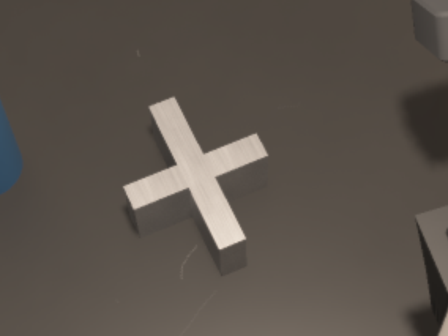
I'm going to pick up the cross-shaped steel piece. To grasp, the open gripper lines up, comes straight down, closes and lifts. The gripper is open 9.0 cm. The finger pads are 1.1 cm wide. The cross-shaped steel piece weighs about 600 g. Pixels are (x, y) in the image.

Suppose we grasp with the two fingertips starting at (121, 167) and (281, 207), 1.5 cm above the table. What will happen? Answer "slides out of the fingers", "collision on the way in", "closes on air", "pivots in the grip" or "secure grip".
secure grip
